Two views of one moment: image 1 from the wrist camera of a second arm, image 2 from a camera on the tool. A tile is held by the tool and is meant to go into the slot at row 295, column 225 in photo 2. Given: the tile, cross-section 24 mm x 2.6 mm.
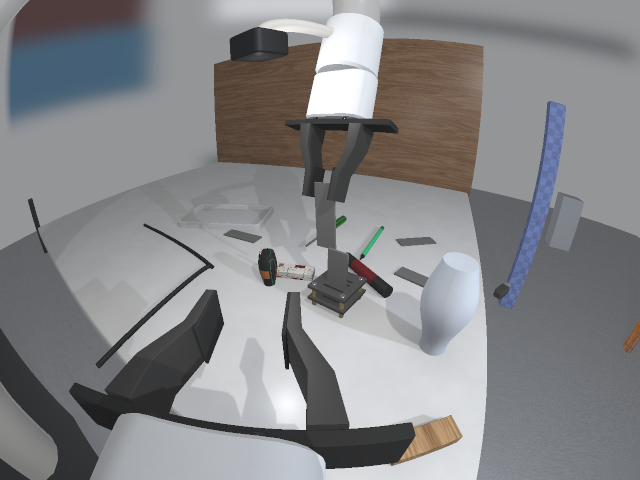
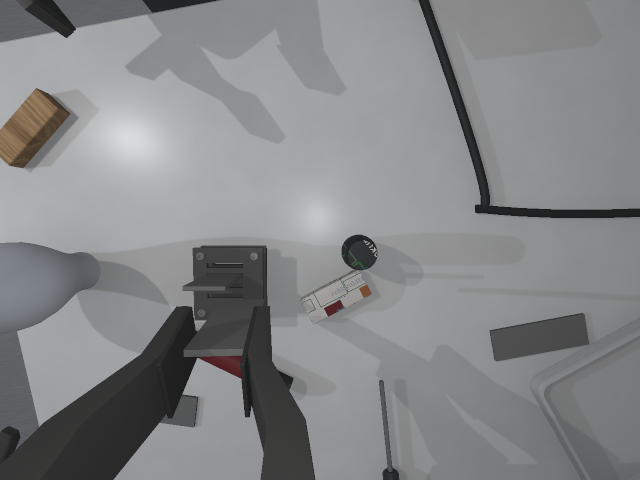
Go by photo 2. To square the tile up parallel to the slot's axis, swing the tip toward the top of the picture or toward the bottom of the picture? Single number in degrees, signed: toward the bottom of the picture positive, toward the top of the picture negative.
1

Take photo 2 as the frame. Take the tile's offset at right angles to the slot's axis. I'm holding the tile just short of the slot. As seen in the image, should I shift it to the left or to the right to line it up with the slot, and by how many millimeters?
To the left, 21 mm

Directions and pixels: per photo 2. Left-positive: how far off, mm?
-21 mm

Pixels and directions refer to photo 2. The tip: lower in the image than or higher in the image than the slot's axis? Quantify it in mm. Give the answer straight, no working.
higher, 5 mm

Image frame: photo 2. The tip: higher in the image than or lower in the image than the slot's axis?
higher

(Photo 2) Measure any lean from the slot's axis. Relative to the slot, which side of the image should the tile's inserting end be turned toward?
Right

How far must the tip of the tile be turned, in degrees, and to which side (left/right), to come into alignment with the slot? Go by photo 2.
4 degrees, right

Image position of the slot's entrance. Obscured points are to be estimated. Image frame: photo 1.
(343, 279)

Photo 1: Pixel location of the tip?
(326, 247)

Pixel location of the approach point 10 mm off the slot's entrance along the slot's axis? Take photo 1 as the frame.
(343, 272)

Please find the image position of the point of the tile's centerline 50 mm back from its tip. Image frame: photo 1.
(325, 203)

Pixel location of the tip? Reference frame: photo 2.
(243, 301)

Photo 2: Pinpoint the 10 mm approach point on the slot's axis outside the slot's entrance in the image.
(221, 299)

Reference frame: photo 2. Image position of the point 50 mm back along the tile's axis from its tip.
(227, 332)

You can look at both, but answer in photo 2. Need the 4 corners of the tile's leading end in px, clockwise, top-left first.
(222, 299), (264, 298), (264, 303), (222, 304)

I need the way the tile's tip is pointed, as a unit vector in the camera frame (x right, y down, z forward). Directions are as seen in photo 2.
[-0.06, -0.08, 0.99]

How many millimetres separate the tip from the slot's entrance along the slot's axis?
36 mm

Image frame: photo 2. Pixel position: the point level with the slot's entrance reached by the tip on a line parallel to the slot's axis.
(255, 288)

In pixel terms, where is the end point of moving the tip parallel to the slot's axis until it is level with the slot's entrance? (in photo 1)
(325, 275)
